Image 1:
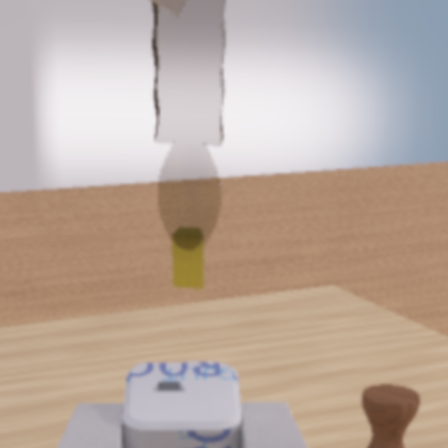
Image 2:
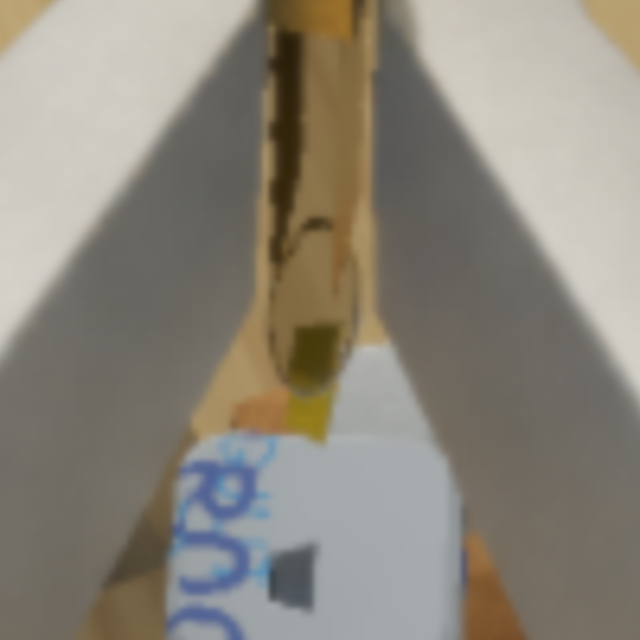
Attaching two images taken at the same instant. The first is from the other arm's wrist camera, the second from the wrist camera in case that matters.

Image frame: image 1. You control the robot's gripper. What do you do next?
Tilt the grasped part's back end 4° to the far side, pivoting on its leading end. Twist it 9° counterclockwise, as seen from its back end. Shift the grasped part 3.6 mm left and 2.5 mm to the far side. Then slide it straight in.
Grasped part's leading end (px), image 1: (189, 284)
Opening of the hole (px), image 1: (168, 385)
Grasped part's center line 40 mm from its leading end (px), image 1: (189, 30)
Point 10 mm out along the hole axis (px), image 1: (167, 333)
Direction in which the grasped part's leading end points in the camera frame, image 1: [-0.01, 0.83, 0.56]
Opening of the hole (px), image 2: (291, 576)
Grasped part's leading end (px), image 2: (311, 412)
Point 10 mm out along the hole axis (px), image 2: (282, 519)
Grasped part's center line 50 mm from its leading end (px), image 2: (322, 25)
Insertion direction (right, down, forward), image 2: [0.06, 0.60, 0.80]
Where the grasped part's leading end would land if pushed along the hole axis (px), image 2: (327, 532)
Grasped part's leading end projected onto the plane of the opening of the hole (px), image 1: (189, 392)
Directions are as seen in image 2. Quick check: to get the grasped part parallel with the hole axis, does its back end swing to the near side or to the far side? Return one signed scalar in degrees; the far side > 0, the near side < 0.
1
